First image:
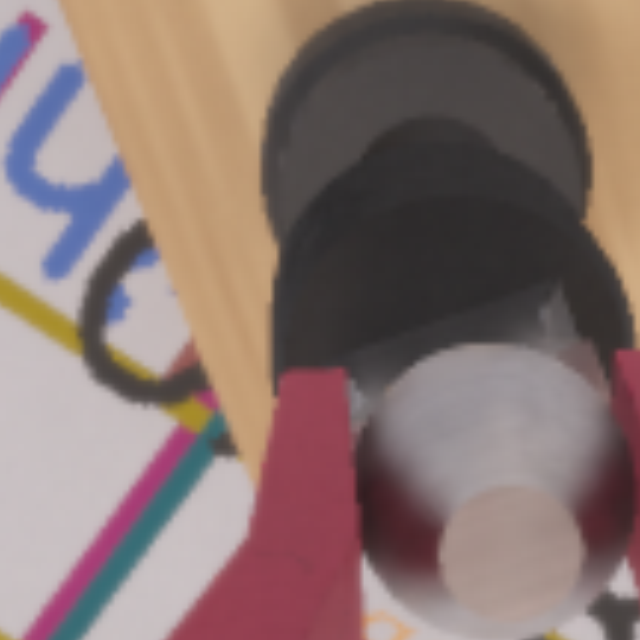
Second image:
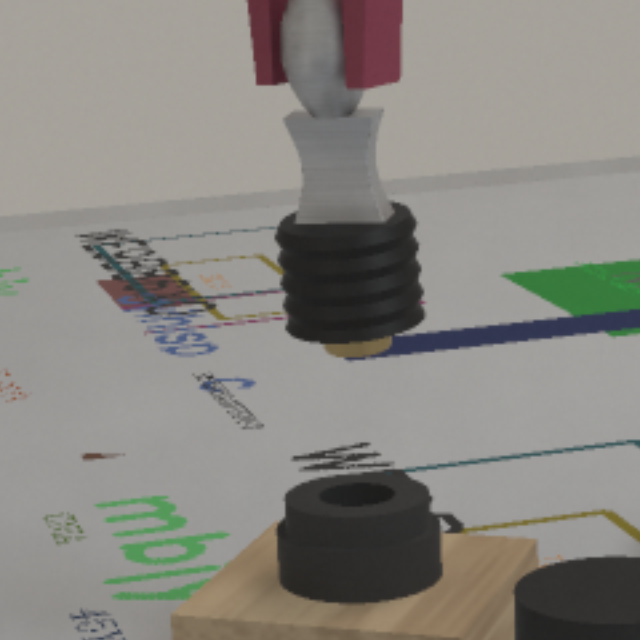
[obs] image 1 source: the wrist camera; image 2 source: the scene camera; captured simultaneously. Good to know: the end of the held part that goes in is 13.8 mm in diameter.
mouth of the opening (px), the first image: (431, 193)
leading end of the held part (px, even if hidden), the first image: (434, 294)
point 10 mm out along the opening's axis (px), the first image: (437, 221)
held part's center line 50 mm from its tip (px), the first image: (479, 446)
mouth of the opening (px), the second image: (356, 494)
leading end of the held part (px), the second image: (358, 346)
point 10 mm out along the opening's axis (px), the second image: (354, 447)
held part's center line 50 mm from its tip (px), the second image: (331, 100)
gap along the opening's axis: 31.0 mm
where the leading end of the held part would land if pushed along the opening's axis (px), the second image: (365, 495)
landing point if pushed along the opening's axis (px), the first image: (414, 199)

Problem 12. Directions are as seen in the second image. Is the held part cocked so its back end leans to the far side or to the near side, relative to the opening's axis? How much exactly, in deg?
near side, 4.8 deg
